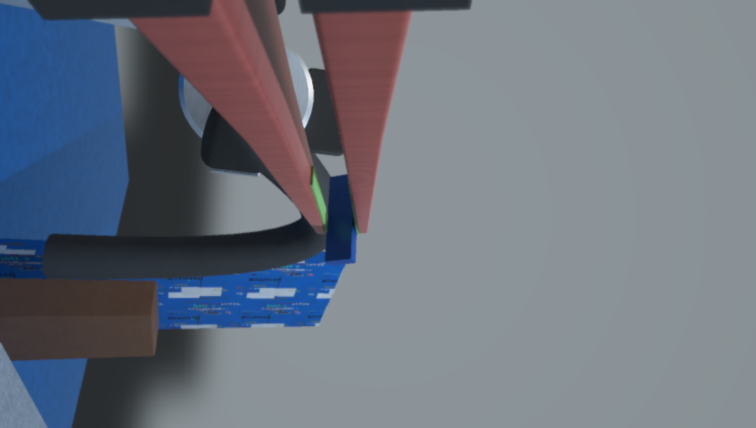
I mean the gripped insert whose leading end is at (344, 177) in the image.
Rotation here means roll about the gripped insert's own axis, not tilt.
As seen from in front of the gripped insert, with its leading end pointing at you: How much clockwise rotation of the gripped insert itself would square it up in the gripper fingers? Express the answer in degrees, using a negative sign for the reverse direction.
-17

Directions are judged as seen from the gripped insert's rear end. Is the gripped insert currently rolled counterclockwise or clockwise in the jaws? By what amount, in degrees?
Counterclockwise, 17°

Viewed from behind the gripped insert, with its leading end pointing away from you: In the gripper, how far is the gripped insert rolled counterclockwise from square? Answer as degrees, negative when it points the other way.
+17
